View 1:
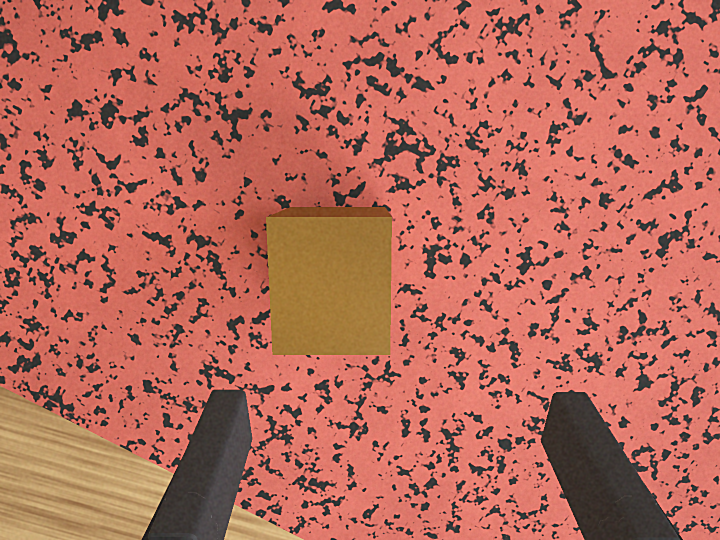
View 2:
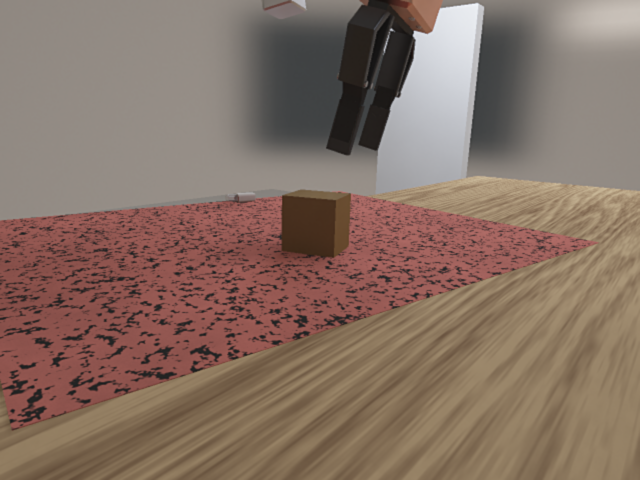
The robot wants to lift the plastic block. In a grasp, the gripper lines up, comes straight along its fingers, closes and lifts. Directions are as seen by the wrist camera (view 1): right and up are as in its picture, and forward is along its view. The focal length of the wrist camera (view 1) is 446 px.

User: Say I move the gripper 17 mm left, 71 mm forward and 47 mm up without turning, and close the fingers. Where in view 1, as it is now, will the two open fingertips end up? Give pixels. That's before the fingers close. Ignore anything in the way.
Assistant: [250, 257] and [441, 258]

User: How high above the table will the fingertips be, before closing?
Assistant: 15 mm

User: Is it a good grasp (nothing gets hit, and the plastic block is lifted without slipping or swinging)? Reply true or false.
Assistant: true

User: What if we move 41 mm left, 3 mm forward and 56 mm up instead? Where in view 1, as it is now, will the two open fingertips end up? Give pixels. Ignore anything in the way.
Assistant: [115, 223] and [403, 225]

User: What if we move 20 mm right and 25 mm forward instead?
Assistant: [325, 391] and [573, 393]
